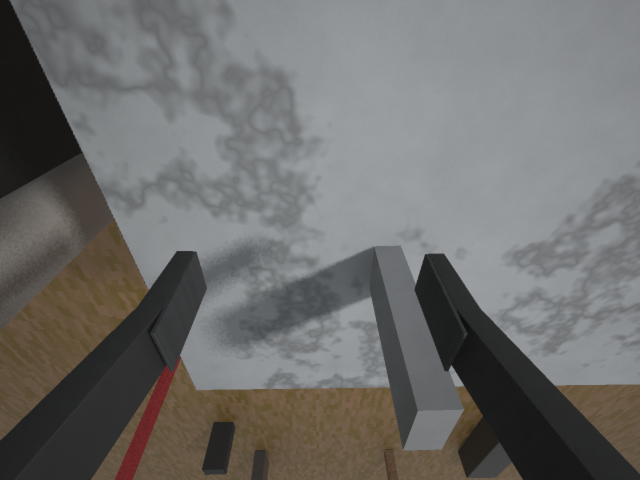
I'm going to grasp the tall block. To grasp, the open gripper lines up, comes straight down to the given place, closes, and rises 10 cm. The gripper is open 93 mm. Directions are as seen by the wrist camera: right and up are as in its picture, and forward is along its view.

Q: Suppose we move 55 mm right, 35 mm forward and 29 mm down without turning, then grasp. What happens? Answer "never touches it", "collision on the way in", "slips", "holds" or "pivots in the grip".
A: holds
